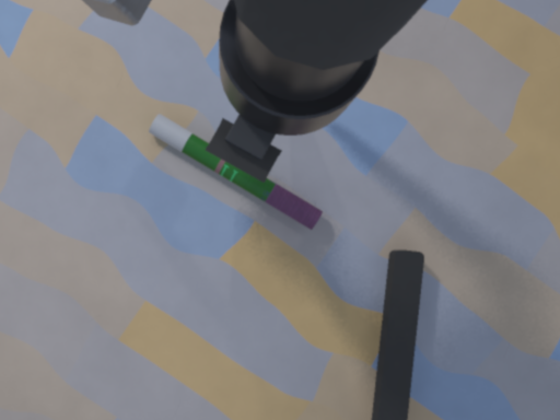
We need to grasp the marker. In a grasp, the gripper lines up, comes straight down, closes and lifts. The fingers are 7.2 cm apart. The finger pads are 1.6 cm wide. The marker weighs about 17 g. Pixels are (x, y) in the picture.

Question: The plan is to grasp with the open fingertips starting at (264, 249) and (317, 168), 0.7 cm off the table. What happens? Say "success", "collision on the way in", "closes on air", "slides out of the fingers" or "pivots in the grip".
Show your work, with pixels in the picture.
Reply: Way in: clear.
The fingers overlap it by 1.0 cm from their tips.
Width at the pads: 1.6 cm
Once gripped, the pads press on it head-on.
Weight: about 17 g
Center of mass: (236, 172), 4.9 cm horizontally from the middle of where it's gripped
The pads can hold that.
Answer: success
